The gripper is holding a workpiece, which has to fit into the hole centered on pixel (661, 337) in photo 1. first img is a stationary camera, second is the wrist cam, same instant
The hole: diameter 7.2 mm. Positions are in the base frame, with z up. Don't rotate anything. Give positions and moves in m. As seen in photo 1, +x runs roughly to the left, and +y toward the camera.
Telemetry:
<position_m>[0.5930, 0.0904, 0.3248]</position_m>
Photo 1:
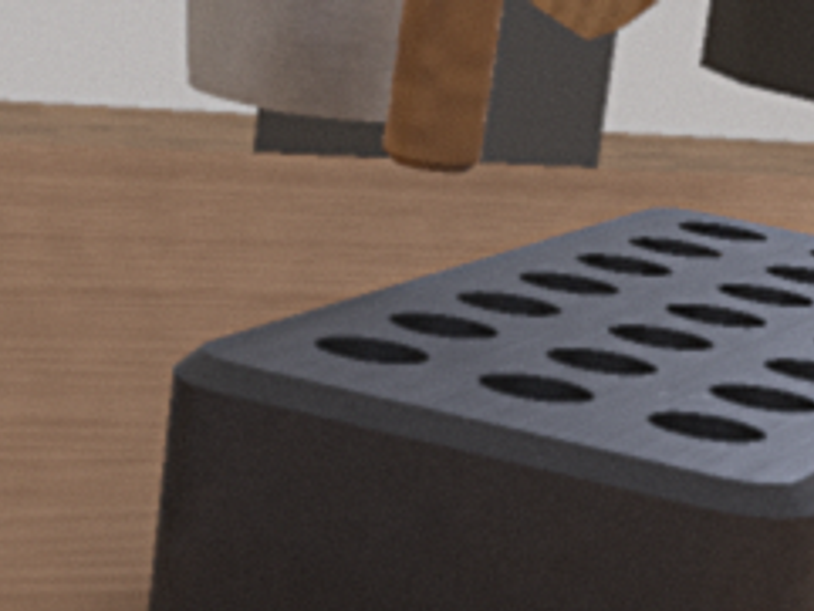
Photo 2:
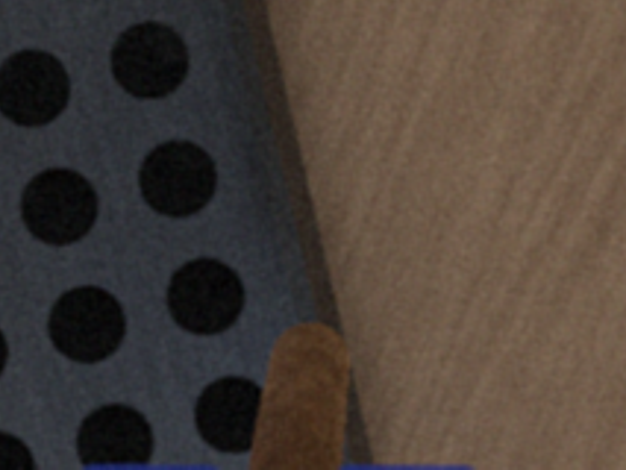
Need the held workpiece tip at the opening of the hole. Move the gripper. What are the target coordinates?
[0.5769, 0.1034, 0.3177]
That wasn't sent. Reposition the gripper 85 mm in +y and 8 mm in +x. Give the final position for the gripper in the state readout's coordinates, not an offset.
[0.6010, 0.1754, 0.3248]
